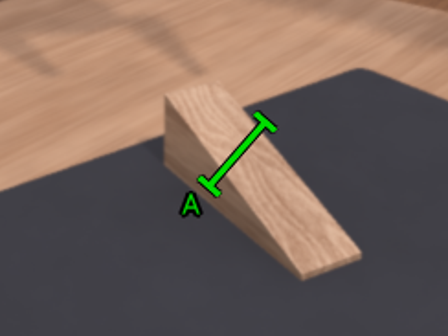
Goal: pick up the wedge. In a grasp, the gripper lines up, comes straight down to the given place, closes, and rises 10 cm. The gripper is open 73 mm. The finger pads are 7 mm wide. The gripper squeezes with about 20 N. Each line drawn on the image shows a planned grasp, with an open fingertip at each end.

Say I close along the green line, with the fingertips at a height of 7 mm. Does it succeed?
No.
